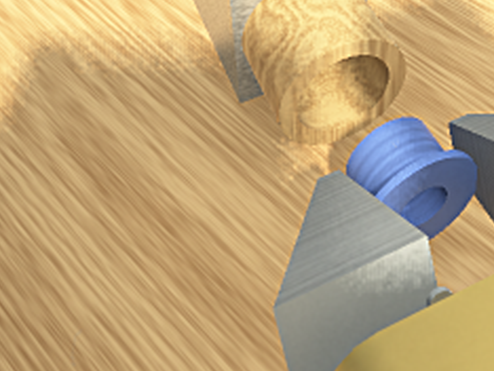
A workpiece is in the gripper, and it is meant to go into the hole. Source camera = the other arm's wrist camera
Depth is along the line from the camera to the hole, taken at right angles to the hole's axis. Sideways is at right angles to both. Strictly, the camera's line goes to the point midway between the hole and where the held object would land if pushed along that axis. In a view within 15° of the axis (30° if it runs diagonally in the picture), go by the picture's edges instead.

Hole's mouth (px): (344, 93)
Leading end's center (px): (386, 152)
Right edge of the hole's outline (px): (387, 66)
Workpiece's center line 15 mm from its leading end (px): (420, 202)

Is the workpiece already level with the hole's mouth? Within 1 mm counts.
No
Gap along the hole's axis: 19.8 mm
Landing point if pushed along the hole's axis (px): (350, 92)
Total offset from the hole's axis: 2.0 mm
